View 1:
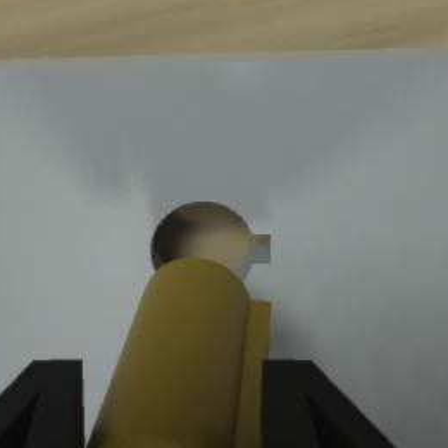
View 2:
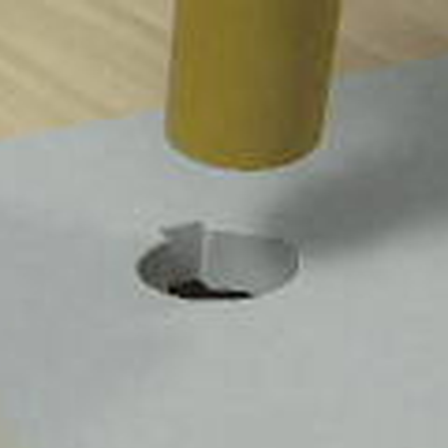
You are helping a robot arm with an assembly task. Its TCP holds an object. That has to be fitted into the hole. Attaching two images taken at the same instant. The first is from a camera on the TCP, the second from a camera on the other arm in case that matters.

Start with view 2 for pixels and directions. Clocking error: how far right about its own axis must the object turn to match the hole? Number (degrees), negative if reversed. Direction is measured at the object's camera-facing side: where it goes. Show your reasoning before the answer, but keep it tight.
Across its tip, its midline runs from [167, 140] to [316, 116]
Matched to the hole, that would run from [168, 141] to [315, 115]
So it's rolled about 2° left
=> 2
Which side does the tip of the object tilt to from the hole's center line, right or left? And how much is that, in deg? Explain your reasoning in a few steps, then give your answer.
Tip at [242, 128]
10 mm back along its center line: [256, 15]
If it were straight, that would be at [247, 8]
The difference has a component of 8.6 px right
At about 12.68 px/mm, that's 8.6 / 12.68 = 0.7 mm
Its back end leans asin(0.7 / 10) = 4° that way, so its tip points left
=> Left, 4°
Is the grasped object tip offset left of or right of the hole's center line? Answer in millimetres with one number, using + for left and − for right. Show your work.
Tip at [242, 128], hole at [218, 264]
Gap along the axis ≈ 12.5 mm
Pushed straight in, it lands at [236, 267]
Its miss has a component of 18.2 px right
Scale that way ≈ 11.7 px/mm
Offset = 18.2 / 11.7 = 1.6 mm
=> -1.6
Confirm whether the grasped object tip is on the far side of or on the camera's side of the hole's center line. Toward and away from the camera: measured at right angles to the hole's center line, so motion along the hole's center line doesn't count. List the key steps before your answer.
View 2: tip at [242, 128], hole at [218, 264]
View 1: tip at [196, 308], hole at [203, 251]
Let g be the gap along the axis, d the offset away from view 2's camera, and s the offset to the right in view 2
s ≈ 1.6 mm
In view 2 it looks 11.0 mm out along the axis: 0.9 g + 0.43 d = 11.0
In view 1 it looks -1.3 mm across the axis (right is positive): 0.9 d - 0.44 s = -1.3
Solving: g = 12.5 mm, d = -0.7 mm
=> Camera's side
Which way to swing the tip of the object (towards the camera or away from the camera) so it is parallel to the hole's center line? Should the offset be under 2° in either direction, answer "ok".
Towards
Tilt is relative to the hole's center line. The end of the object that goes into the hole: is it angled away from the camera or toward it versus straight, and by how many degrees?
Away from the camera, 8°
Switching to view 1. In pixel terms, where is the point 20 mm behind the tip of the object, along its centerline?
[170, 421]
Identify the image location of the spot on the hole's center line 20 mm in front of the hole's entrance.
[209, 334]
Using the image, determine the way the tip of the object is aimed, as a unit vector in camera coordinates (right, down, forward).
[0.15, -0.19, 0.97]
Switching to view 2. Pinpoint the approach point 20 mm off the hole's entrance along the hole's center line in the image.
[227, 36]
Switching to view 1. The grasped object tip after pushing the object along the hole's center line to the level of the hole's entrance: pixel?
[194, 260]
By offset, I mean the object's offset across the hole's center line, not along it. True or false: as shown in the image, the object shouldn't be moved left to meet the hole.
True
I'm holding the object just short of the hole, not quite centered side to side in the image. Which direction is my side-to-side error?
Leftward.
